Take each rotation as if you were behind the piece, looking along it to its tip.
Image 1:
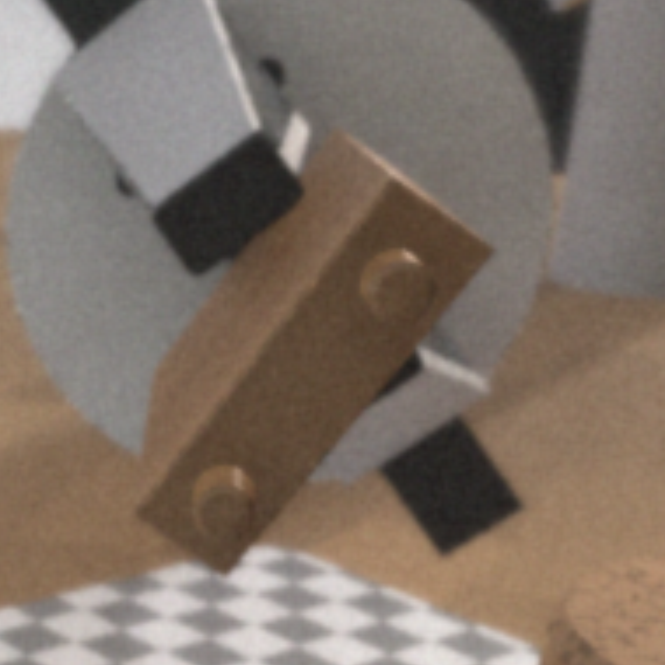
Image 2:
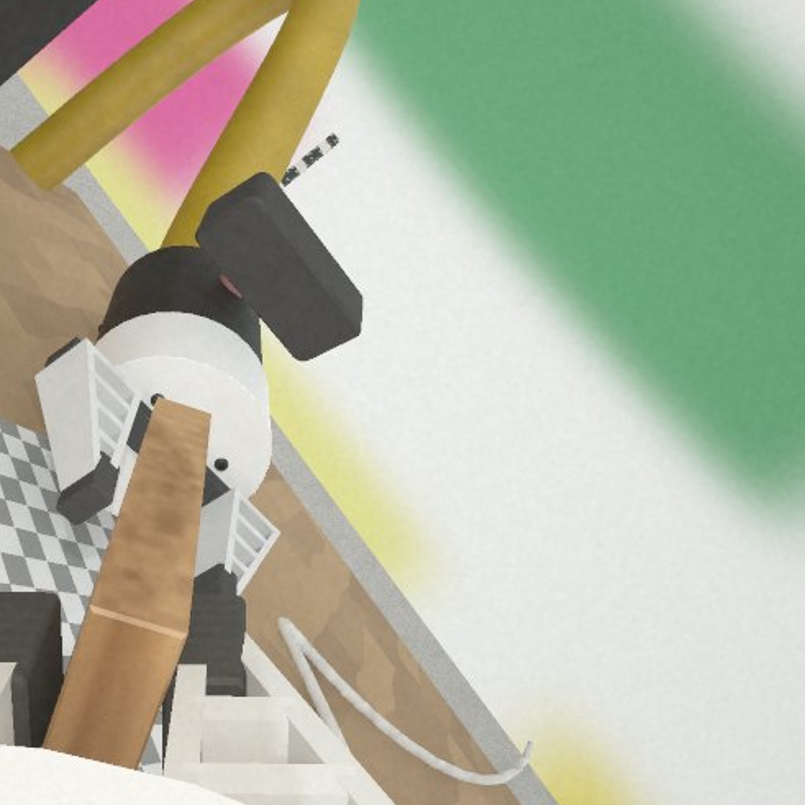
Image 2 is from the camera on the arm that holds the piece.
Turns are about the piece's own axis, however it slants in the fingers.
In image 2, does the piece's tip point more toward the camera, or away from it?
away

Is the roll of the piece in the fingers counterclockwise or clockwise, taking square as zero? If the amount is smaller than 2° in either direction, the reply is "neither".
clockwise

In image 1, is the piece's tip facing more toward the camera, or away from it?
toward
